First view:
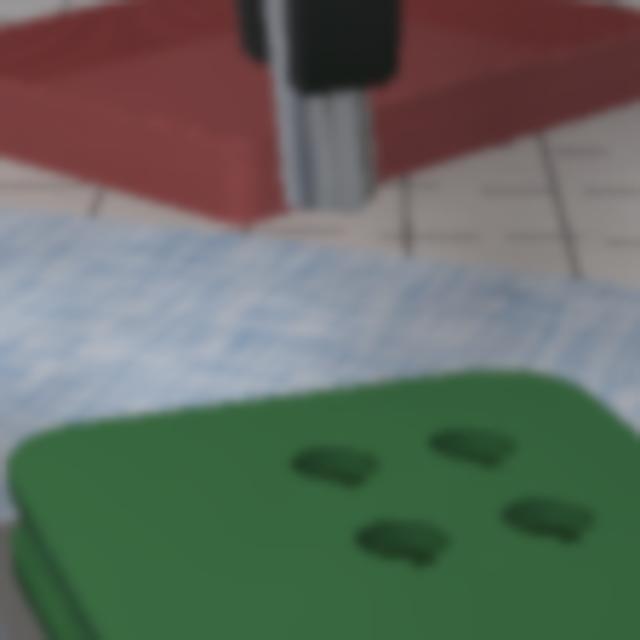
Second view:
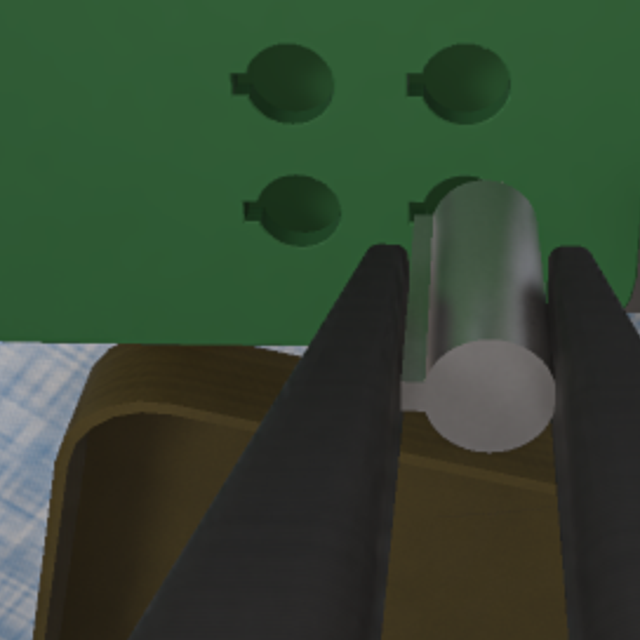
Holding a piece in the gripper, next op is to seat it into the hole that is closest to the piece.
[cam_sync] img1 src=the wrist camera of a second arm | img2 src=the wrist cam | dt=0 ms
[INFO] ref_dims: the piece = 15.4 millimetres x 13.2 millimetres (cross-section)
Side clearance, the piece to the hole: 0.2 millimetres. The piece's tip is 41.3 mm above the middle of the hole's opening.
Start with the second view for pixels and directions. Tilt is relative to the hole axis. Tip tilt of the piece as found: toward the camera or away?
As found, the tip is tilted 6° away from the camera.
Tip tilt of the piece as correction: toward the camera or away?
As correction, the tip should be tilted 6° toward the camera.
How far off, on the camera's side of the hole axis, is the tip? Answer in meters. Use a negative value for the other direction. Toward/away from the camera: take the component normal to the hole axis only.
0.0002
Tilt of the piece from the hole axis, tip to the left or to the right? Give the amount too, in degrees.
0 deg
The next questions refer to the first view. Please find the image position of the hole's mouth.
(336,462)
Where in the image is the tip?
(331,196)
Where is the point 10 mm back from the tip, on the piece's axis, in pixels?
(325,130)
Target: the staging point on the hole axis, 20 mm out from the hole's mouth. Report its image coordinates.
(337,339)
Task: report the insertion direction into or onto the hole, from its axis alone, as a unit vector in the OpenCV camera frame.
[0.02, 0.88, 0.47]
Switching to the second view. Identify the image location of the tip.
(484,228)
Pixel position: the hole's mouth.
(465,85)
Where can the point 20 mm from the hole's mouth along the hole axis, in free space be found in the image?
(464,148)
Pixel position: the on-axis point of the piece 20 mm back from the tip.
(486,307)
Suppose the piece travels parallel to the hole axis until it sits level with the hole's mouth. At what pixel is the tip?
(482,84)
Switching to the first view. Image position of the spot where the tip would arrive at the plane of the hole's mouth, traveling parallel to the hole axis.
(328,455)
